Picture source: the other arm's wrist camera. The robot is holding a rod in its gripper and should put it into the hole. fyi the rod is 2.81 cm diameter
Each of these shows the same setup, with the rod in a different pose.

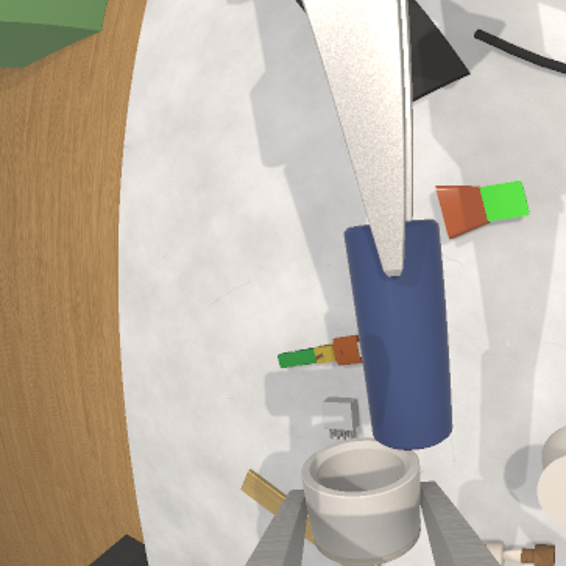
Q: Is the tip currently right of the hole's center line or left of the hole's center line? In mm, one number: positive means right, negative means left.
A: +18.2
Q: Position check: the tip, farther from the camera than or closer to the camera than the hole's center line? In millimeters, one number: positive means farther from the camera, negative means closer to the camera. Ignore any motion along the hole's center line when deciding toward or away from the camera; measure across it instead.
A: +18.7
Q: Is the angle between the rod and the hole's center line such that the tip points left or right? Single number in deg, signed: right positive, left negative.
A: +3

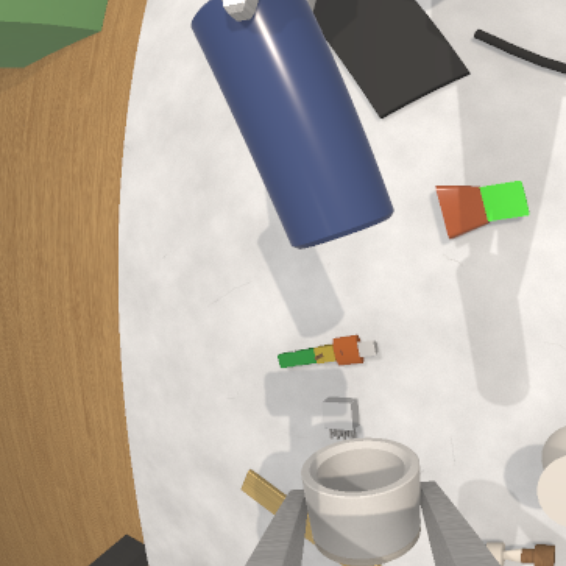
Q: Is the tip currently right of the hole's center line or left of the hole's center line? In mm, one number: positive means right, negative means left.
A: +2.0
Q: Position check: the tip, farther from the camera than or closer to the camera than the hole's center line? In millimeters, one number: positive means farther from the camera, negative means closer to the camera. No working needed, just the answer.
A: -0.5
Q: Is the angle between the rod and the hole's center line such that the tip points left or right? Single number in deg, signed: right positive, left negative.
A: +15

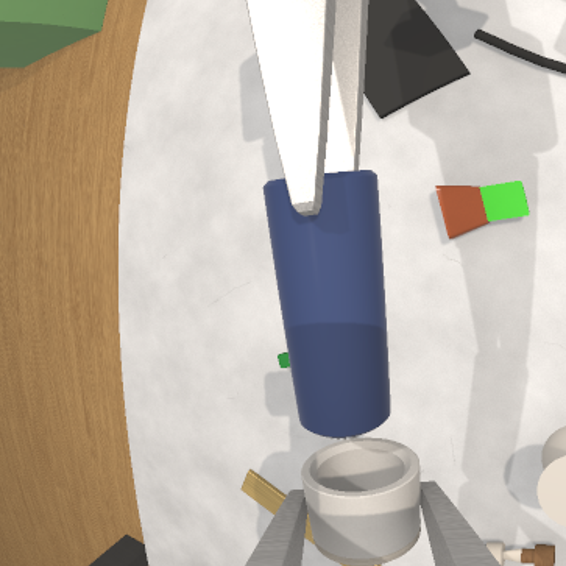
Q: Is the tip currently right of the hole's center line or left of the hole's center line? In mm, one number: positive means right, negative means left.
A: -3.0
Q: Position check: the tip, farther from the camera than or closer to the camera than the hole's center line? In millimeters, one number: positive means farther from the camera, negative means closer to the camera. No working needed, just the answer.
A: +3.1
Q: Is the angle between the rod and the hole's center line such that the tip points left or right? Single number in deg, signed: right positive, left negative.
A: 0

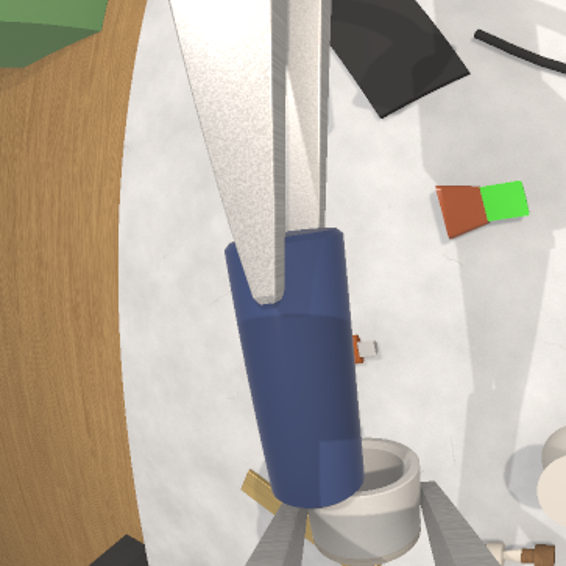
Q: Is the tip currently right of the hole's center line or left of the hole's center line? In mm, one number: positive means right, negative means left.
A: -13.6
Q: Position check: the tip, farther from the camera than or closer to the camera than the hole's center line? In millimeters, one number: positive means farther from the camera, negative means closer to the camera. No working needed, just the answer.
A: -9.5
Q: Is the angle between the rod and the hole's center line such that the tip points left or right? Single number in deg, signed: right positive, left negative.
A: 0

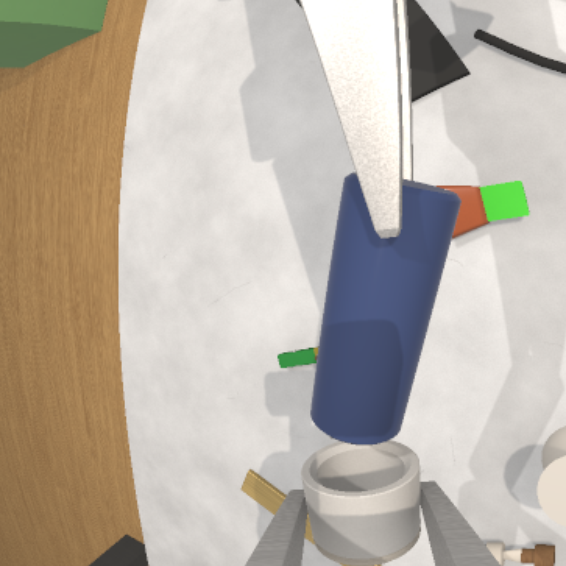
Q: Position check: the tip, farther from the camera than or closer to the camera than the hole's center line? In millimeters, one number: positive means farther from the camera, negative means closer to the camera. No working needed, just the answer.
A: +2.3
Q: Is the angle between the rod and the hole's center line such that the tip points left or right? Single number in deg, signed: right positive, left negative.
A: -14

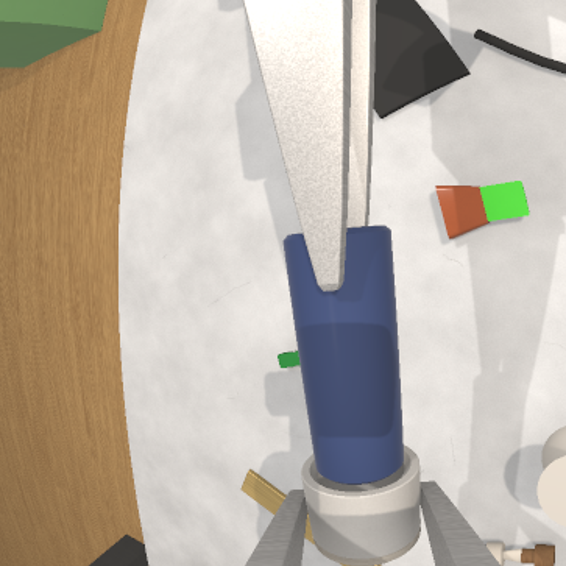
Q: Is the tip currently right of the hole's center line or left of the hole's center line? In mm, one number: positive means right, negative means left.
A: 0.0
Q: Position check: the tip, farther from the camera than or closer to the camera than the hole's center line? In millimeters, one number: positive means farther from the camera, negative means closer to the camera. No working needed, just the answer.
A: 0.0
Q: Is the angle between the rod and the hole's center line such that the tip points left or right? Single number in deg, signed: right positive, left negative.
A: 0

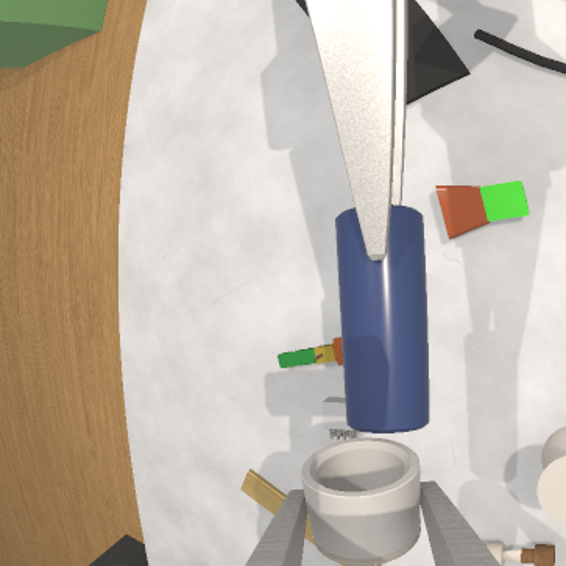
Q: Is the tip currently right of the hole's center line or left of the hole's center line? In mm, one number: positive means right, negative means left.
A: +10.3
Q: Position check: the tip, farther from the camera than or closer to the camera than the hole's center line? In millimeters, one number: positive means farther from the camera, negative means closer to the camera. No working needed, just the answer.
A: +15.2
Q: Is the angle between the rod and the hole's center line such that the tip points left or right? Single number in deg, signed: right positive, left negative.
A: -2

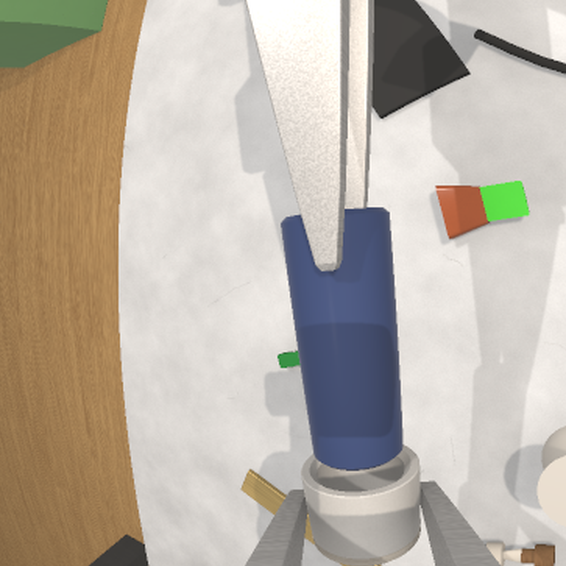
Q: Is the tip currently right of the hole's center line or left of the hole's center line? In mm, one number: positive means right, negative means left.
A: 0.0
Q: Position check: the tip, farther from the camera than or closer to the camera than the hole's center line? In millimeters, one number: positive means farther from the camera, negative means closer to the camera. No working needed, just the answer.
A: 0.0
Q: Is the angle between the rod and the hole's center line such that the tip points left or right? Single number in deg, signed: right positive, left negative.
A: 0
